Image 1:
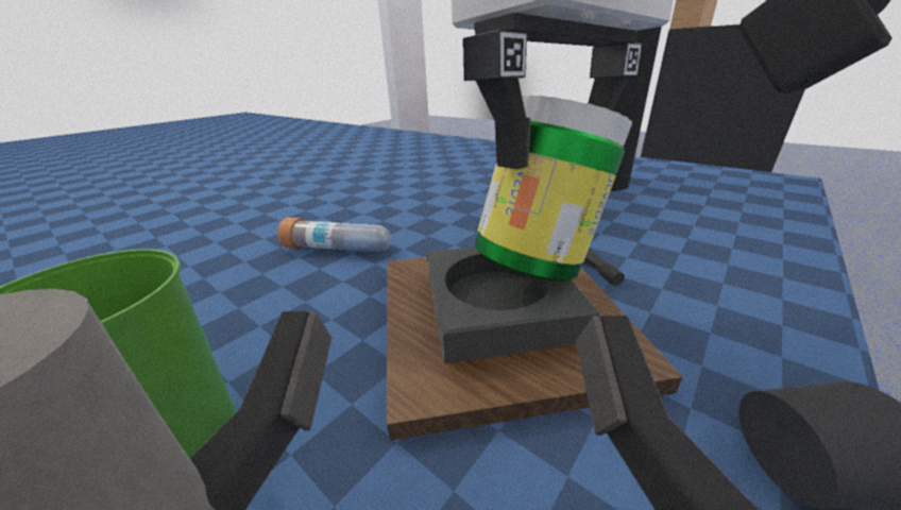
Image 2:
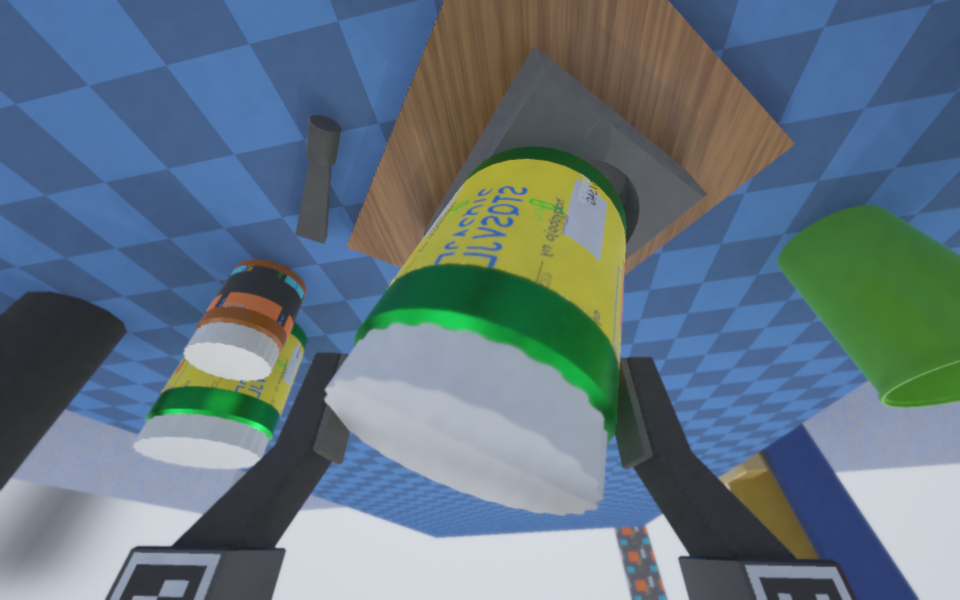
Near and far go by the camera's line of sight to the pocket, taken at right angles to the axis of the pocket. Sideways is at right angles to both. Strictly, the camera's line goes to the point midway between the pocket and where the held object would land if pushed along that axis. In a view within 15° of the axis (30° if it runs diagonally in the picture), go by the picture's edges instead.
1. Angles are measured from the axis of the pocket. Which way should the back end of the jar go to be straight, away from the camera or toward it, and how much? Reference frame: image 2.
Away from the camera, 8.6 degrees.
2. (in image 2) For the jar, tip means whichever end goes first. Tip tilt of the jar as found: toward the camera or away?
As found, the tip is tilted 8.6° away from the camera.
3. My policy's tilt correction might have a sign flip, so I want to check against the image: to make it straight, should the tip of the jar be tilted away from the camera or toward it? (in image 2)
The tip should be tilted toward the camera.
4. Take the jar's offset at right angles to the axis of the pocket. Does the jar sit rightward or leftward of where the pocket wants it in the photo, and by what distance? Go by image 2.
Leftward, 9.2 mm
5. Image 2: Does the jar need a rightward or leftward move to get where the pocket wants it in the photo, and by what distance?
Rightward, 9.2 mm
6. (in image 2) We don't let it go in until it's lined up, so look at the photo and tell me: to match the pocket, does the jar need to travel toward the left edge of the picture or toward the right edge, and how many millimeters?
Toward the right edge, 9.2 mm
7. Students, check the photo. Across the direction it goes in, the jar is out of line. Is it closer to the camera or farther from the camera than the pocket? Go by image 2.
Closer
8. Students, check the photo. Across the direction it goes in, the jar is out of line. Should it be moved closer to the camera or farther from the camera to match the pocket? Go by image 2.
Farther
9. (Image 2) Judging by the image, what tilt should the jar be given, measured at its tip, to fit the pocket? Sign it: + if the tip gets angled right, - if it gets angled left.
-18.1°
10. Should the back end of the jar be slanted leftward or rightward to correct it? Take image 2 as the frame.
It should be slanted rightward.
